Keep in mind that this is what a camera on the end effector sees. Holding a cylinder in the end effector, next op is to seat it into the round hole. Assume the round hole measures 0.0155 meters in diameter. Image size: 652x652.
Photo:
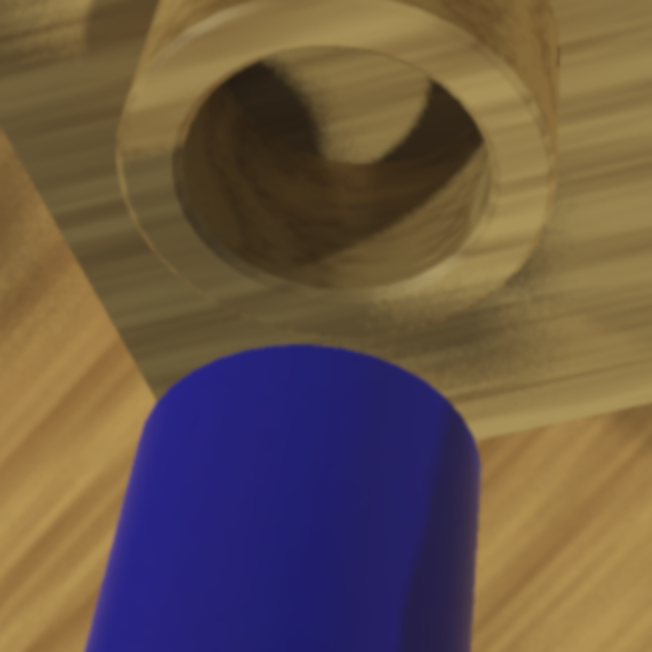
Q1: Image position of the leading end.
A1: (310, 470)
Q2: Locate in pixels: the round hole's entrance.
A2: (337, 179)
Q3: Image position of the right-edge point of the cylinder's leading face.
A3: (478, 491)
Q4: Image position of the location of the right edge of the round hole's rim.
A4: (489, 202)
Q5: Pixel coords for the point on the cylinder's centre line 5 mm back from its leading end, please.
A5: (296, 558)
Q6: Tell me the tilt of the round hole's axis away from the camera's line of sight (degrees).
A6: 39 degrees
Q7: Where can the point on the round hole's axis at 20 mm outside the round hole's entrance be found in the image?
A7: (287, 475)
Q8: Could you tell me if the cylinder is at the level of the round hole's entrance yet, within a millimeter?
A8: no
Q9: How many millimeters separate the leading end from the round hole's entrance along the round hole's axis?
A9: 16.2 mm
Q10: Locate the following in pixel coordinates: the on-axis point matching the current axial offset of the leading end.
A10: (298, 410)
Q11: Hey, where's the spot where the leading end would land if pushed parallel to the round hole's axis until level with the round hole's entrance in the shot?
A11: (347, 236)
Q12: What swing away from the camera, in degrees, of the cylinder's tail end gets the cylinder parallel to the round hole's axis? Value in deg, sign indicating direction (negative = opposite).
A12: 0
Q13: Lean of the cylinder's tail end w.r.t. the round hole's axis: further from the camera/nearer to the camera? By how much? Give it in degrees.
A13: 0 degrees
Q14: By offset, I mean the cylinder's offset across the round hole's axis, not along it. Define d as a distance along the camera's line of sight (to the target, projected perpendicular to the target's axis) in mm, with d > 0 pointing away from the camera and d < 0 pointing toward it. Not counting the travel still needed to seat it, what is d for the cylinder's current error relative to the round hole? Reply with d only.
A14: 3.6
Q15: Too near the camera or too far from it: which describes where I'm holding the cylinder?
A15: Too far from it.
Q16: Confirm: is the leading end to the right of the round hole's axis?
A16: yes
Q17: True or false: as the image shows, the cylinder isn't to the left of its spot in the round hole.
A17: True
